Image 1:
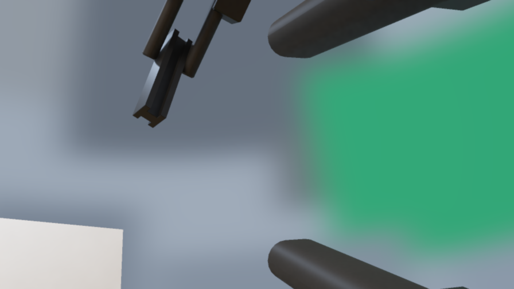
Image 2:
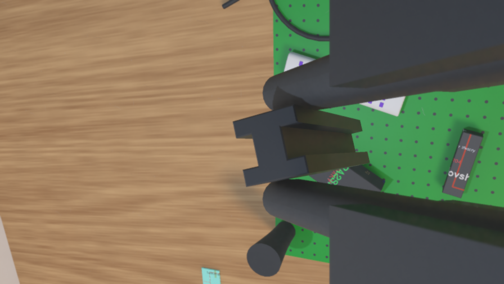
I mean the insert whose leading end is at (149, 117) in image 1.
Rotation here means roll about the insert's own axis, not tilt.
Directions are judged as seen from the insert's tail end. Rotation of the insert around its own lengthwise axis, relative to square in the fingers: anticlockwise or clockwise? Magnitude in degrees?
13 degrees anticlockwise
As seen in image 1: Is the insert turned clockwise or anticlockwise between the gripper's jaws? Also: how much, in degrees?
13 degrees clockwise
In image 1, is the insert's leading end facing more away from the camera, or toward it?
Toward
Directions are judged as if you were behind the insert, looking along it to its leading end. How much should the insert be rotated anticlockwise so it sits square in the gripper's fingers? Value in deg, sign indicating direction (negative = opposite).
-13
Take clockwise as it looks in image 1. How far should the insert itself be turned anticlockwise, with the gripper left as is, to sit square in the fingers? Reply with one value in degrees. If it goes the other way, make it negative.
+13
